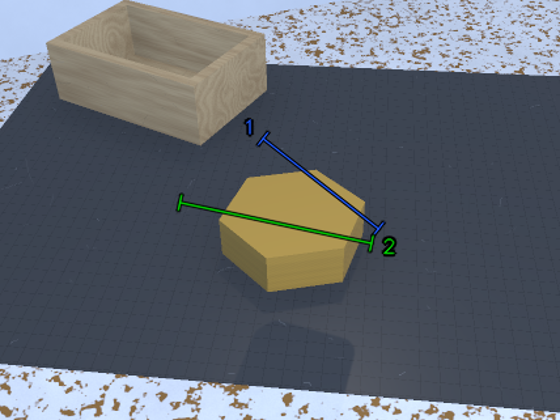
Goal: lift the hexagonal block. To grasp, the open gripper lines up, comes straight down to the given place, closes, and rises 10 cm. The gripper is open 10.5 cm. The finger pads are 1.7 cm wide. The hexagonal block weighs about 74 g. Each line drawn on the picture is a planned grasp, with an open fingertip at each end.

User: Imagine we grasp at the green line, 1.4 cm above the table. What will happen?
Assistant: It's held firmly, and lifts cleanly.
